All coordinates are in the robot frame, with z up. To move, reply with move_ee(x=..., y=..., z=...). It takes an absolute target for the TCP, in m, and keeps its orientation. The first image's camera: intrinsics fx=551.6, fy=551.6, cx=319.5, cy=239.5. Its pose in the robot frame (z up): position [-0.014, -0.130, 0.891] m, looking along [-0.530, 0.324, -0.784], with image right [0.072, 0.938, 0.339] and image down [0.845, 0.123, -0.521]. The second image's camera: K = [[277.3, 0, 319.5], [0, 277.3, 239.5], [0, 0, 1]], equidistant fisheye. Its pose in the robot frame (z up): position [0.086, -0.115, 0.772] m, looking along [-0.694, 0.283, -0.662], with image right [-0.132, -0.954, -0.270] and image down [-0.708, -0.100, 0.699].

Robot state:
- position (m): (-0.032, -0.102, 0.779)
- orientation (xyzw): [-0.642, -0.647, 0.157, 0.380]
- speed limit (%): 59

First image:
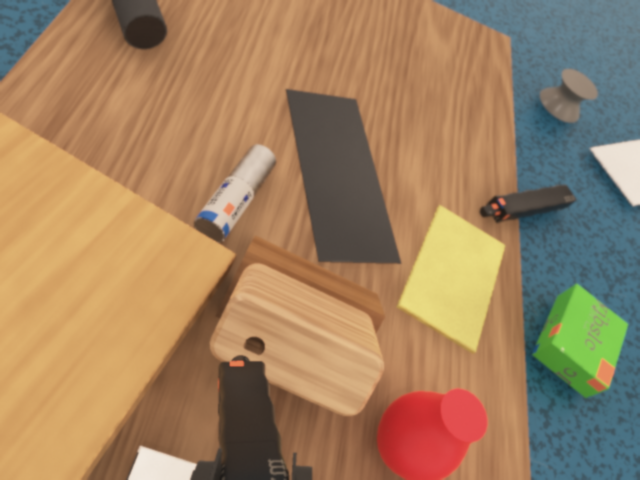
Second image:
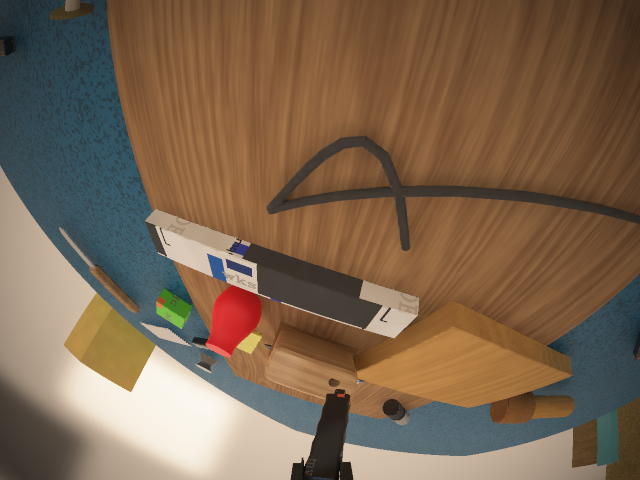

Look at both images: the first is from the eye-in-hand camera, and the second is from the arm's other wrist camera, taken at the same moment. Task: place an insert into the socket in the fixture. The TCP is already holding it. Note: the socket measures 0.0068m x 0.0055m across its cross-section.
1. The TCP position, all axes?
(-0.032, -0.102, 0.779)

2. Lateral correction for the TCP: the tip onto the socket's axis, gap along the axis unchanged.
move_ee(x=-0.032, y=-0.099, z=0.780)

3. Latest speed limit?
59%
